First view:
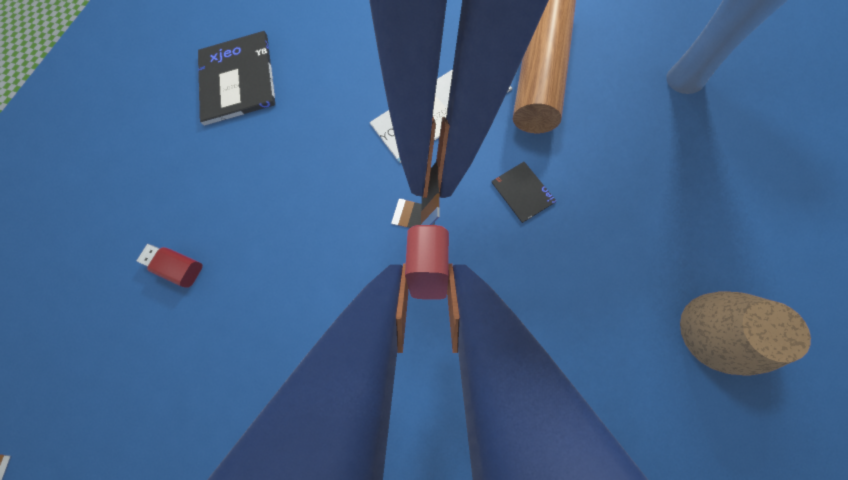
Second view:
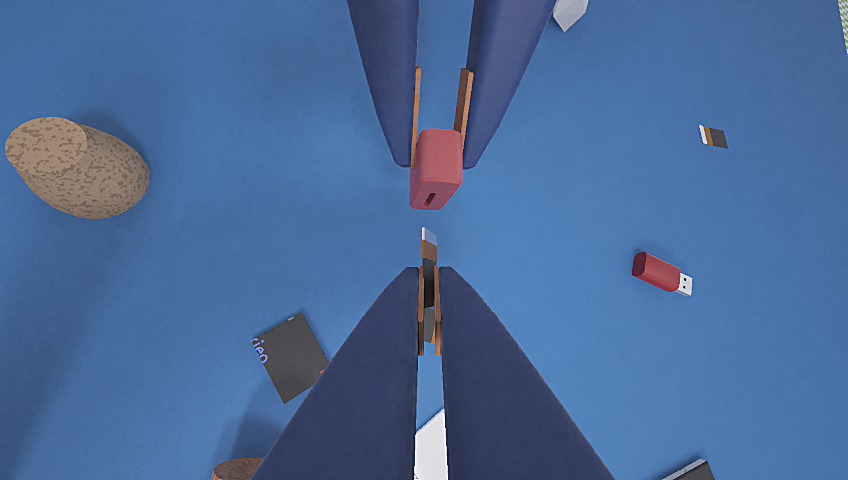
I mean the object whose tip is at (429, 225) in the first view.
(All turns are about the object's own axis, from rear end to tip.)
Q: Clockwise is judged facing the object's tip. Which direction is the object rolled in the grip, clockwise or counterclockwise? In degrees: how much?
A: clockwise, 15.0°
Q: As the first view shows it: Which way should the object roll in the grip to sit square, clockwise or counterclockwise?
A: counterclockwise
